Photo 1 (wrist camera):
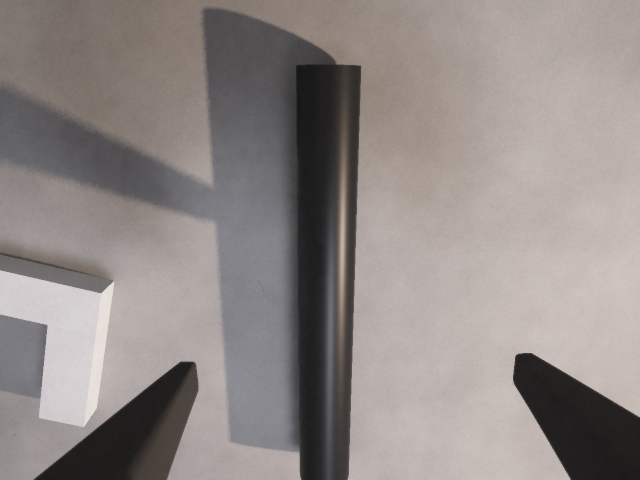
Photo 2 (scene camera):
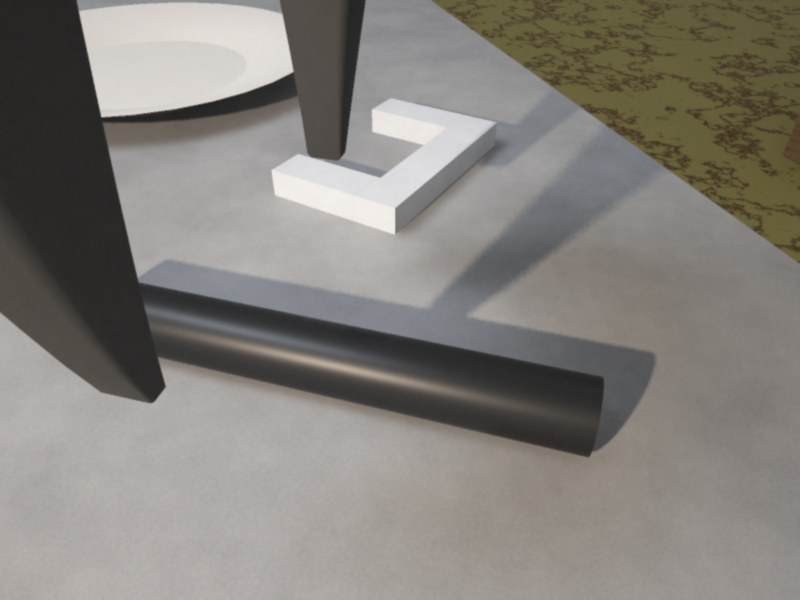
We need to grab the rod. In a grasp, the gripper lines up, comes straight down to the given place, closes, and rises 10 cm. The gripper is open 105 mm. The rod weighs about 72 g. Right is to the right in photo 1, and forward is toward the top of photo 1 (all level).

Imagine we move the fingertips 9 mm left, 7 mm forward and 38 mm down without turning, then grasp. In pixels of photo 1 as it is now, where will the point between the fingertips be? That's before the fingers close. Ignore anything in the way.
[326, 301]

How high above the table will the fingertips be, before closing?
21 mm

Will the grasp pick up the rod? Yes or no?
No
